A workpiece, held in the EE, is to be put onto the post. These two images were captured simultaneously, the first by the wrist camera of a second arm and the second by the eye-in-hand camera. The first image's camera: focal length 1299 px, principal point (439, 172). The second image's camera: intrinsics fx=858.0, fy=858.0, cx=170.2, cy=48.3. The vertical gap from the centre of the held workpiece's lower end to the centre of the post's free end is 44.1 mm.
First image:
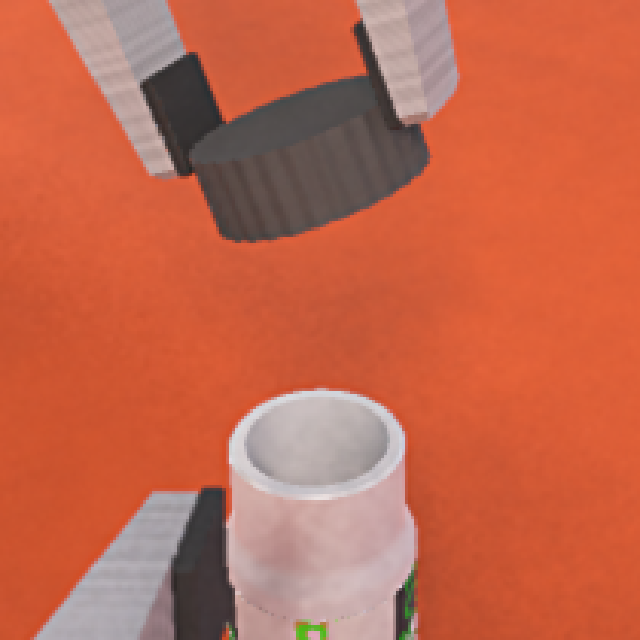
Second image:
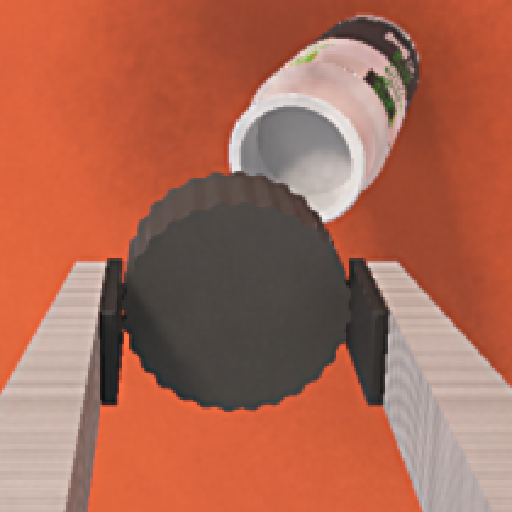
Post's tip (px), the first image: (317, 439)
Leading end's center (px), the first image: (324, 191)
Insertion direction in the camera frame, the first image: [-0.02, 0.90, 0.44]
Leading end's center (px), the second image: (230, 269)
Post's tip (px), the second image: (294, 161)
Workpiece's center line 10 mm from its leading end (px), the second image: (235, 300)
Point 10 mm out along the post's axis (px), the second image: (283, 176)
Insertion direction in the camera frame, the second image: [0.36, -0.18, 0.92]
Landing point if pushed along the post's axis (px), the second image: (292, 183)
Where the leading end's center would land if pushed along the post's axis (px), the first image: (330, 423)
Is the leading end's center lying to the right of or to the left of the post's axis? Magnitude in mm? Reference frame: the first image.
Right, 2 mm
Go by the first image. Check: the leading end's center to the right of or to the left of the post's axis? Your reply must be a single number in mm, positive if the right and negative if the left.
+2
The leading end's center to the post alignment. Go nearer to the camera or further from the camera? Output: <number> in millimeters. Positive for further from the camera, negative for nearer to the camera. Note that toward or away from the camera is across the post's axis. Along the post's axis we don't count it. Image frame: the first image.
-4
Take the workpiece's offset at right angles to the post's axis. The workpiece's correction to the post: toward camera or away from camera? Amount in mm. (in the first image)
Toward camera, 4 mm.
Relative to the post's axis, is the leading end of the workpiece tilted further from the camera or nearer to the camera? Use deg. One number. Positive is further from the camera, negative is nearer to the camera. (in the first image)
-10
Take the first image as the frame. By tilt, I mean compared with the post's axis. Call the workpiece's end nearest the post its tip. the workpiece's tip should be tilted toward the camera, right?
no
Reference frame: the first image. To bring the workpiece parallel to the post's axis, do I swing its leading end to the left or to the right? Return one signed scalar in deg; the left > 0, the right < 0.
+19
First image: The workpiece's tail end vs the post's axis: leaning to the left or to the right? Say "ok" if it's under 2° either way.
Left
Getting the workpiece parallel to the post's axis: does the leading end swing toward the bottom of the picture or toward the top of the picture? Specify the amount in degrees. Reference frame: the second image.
Down, 1°
